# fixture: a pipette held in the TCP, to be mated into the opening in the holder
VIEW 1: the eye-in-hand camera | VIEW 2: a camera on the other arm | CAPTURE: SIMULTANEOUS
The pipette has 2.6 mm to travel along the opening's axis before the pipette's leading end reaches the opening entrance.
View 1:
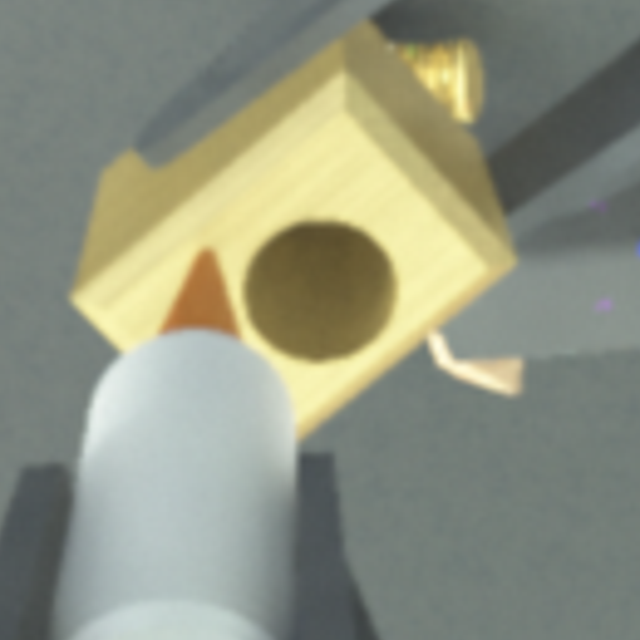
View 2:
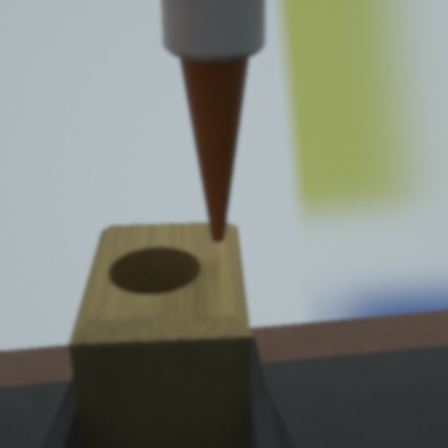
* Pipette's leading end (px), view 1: [206, 257]
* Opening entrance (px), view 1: [320, 291]
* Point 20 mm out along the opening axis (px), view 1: [326, 378]
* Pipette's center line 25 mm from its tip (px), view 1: [197, 368]
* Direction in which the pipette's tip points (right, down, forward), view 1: [-0.09, -0.27, 0.96]
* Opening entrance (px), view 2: [155, 269]
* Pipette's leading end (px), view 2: [218, 239]
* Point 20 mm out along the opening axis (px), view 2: [148, 162]
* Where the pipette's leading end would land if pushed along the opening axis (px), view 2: [218, 252]
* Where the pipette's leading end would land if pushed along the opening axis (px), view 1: [207, 248]

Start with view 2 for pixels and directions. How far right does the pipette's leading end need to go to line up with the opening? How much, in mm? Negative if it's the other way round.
-11

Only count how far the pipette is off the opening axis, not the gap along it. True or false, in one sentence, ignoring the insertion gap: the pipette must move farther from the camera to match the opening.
False, it must not move farther from the camera.

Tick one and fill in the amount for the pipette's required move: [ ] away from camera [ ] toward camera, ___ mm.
Toward camera, 5 mm

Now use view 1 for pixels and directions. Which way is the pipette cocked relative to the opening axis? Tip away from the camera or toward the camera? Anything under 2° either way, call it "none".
none
